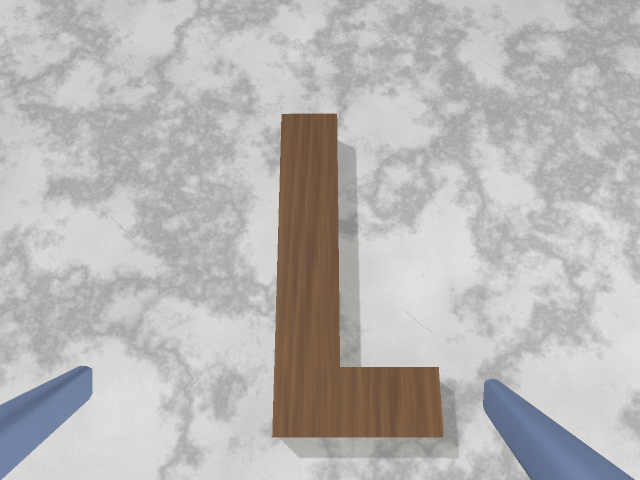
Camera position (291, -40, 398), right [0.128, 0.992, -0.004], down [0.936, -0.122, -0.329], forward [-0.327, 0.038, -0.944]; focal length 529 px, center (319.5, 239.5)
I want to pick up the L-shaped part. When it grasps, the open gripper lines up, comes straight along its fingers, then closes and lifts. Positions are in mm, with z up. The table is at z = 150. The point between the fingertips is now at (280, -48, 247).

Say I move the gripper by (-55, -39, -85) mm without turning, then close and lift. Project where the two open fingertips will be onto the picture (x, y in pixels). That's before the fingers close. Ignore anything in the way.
(83, 283) and (318, 290)

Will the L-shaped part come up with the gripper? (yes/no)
no

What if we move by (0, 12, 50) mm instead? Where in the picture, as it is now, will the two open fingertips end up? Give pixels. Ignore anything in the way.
(47, 353) and (622, 371)
